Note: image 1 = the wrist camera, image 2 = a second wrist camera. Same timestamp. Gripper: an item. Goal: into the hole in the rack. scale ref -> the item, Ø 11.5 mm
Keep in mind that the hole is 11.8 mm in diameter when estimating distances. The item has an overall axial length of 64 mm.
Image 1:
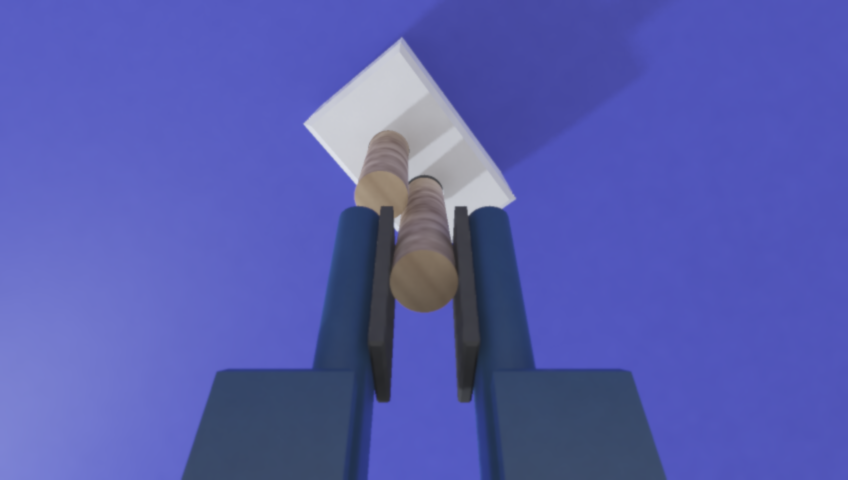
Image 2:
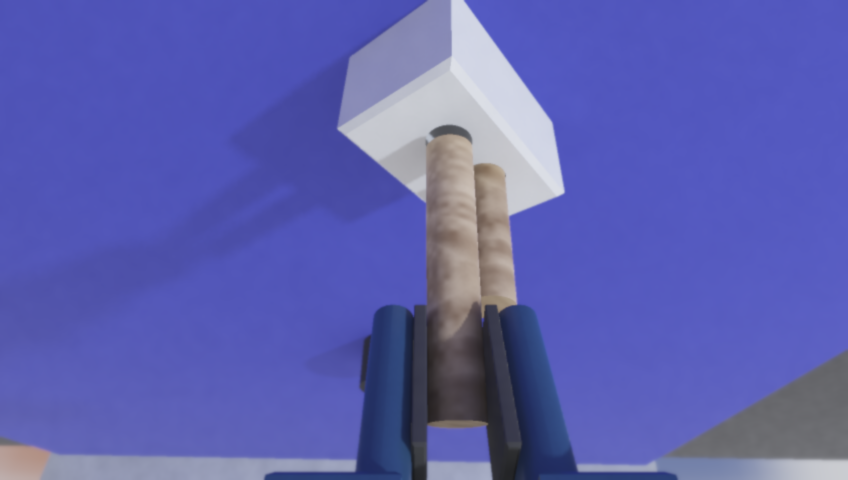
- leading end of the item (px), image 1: (423, 197)
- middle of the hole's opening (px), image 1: (423, 193)
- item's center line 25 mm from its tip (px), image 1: (423, 220)
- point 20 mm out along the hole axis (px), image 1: (425, 219)
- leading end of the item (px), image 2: (449, 149)
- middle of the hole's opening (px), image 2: (448, 142)
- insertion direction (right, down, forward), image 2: [0.02, -0.82, 0.56]
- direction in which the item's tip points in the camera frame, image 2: [0.00, -0.89, 0.46]
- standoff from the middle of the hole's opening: 3 mm
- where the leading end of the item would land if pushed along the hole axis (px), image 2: (449, 142)
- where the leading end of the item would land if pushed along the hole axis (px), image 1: (423, 194)
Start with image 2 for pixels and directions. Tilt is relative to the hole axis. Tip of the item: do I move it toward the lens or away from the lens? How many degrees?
Away from the lens, 6.9°
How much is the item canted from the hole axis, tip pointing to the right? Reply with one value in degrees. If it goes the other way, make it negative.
-1.1
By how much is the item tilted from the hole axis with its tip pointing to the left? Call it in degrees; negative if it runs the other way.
+1.1
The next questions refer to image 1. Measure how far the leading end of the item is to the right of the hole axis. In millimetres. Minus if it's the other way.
0
